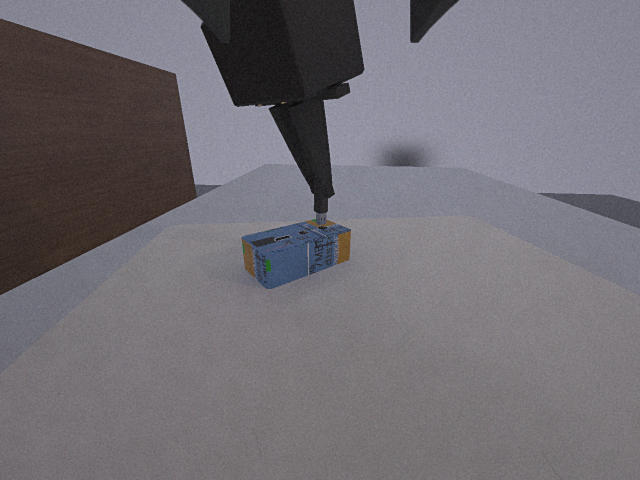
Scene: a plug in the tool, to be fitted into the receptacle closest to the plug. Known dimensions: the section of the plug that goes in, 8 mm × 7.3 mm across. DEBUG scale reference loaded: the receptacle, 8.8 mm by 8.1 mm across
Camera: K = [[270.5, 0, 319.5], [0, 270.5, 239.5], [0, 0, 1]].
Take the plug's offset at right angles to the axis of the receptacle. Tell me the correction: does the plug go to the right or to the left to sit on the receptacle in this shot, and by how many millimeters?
To the right, 1.9 millimeters

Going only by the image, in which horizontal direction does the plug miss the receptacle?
Leftward
